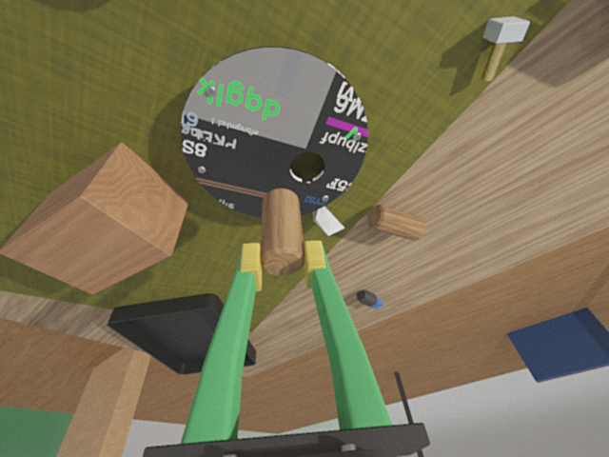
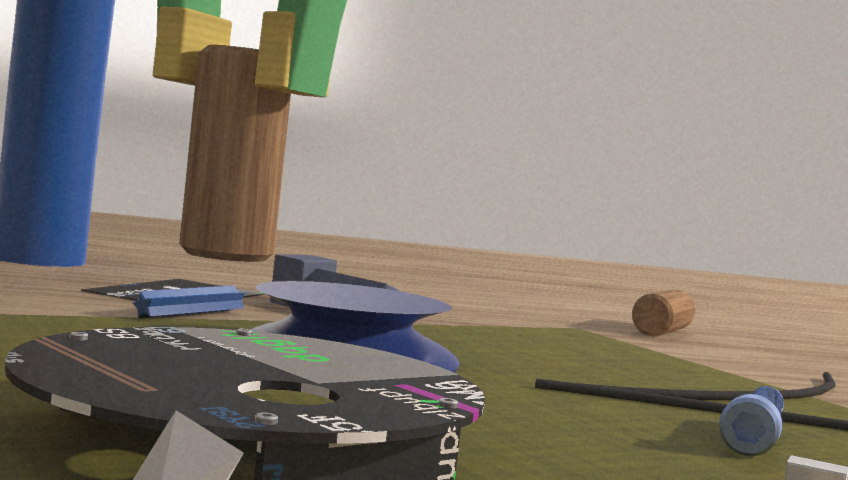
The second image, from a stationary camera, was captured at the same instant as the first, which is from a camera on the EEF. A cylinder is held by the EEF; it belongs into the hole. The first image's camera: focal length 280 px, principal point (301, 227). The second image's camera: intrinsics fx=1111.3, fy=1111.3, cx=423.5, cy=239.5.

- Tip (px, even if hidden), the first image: (280, 201)
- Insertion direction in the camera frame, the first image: [-0.08, -0.71, 0.70]
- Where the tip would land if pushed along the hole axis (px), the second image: (213, 378)

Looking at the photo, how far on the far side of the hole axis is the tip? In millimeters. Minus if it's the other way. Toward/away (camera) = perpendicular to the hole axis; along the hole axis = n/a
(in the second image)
8.5

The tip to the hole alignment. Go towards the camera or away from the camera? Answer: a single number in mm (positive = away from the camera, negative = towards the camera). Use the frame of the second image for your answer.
-8.5
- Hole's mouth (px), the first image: (307, 167)
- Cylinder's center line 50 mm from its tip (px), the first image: (282, 263)
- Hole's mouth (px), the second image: (289, 392)
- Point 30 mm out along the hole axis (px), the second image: (302, 271)
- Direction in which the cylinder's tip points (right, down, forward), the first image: [-0.08, -0.71, 0.70]
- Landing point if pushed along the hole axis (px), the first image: (279, 173)
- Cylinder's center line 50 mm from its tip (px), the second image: (247, 54)
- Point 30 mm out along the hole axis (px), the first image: (311, 193)
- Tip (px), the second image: (226, 256)

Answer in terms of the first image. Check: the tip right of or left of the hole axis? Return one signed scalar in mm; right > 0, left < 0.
-20.4

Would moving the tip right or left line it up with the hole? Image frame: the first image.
Right
